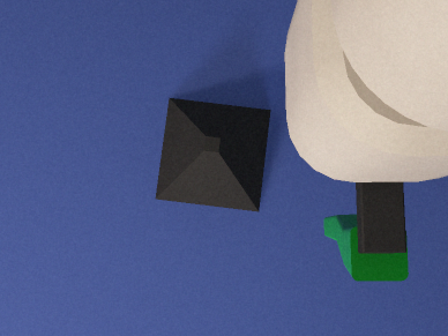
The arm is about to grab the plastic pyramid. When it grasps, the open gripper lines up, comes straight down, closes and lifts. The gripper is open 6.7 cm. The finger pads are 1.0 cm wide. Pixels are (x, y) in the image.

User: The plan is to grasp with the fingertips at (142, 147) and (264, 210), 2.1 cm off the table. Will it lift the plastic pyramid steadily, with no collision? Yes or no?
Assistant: No
